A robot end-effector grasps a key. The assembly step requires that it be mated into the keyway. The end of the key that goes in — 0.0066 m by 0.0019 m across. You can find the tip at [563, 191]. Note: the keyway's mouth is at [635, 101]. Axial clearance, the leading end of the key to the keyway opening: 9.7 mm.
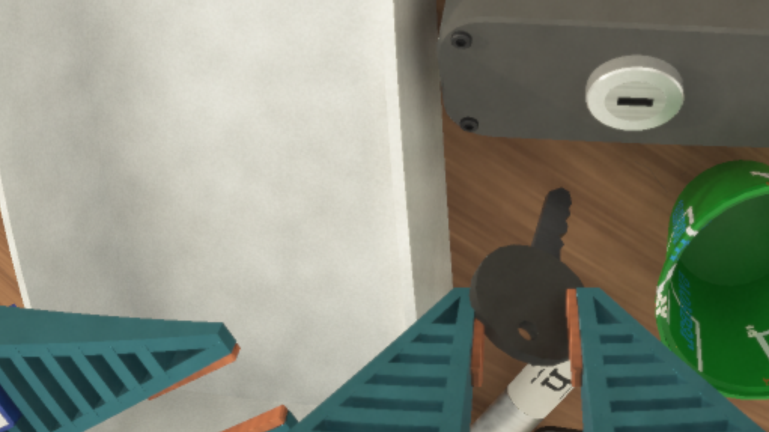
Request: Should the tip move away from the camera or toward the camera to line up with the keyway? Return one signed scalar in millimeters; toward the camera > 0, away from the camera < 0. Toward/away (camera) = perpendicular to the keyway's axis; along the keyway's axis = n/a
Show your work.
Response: Tip at [563, 191], keyway at [635, 101]
Gap along the axis ≈ 9.7 mm
Pushed straight in, it lands at [564, 155]
Its miss has a component of 53.7 px away from the camera
Scale that way ≈ 2.85 px/mm
Offset = 53.7 / 2.85 = 18.8 mm
Answer: 18.8
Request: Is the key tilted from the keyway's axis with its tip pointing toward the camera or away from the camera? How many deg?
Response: away, 16 degrees
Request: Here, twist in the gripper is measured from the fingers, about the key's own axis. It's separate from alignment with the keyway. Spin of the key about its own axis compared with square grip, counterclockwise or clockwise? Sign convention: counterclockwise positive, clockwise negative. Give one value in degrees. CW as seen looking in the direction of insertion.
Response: -28
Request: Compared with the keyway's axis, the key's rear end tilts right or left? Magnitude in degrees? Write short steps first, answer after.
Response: Tip at [563, 191]
30 mm back along its center line: [535, 295]
If it were straight, that would be at [557, 319]
The difference has a component of 20.6 px left
At about 5.23 px/mm, that's 20.6 / 5.23 = 3.9 mm
Its rear end leans asin(3.9 / 30) = 7° that way, so its tip points right
Answer: left, 7 degrees
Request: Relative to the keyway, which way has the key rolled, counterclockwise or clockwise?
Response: clockwise
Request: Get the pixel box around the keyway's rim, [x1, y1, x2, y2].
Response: [616, 96, 654, 106]
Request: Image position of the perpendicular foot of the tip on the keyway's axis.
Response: [636, 139]
